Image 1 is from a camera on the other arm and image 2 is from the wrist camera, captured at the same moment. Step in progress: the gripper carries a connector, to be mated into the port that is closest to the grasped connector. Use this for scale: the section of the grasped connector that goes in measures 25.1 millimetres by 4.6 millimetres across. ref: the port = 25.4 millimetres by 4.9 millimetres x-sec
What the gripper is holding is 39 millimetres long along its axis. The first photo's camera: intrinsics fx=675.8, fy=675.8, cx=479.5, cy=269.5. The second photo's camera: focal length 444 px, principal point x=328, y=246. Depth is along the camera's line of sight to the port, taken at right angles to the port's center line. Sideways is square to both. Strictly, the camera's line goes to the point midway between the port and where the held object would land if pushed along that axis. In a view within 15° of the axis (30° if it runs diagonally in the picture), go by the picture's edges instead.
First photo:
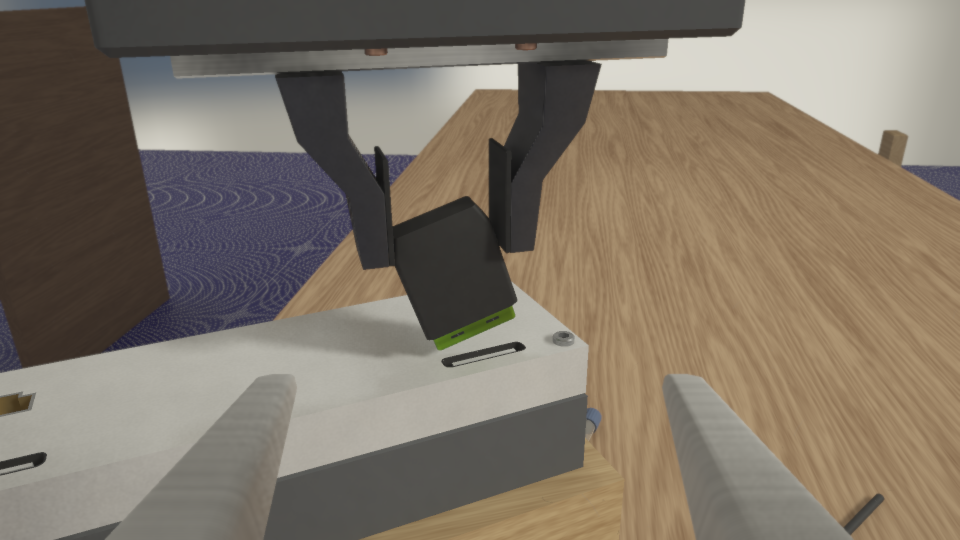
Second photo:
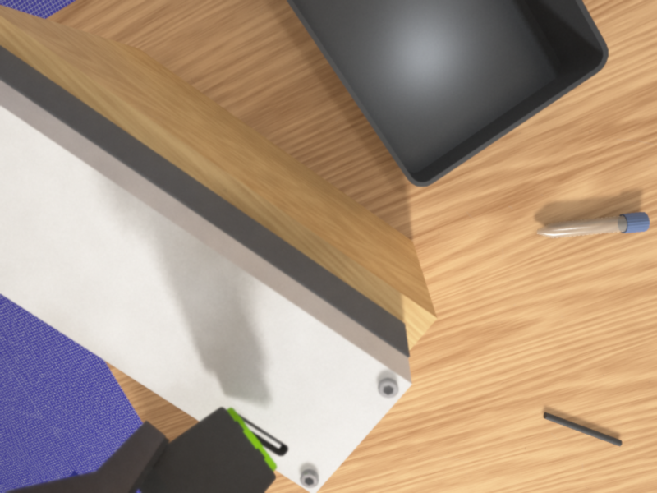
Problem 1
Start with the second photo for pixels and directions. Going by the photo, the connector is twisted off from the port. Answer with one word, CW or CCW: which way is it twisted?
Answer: CW
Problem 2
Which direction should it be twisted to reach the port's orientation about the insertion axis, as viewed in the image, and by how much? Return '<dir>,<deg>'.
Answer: counterclockwise,8
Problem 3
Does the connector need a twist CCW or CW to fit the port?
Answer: It needs an 8° twist CCW.
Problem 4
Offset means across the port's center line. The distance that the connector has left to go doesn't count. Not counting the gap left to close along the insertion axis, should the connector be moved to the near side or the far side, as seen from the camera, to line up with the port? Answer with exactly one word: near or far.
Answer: far
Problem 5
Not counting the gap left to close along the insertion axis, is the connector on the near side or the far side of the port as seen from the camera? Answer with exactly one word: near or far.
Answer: near
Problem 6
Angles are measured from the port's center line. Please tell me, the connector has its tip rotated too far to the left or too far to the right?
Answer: Too far to the right.
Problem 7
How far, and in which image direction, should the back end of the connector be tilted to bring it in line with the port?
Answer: 18° to the right
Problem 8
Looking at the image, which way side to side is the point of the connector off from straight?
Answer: Right
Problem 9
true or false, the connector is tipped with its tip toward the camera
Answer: false
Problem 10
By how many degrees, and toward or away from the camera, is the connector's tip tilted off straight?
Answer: 5 degrees, away from the camera.
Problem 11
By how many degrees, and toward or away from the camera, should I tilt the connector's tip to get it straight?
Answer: 5 degrees, toward the camera.
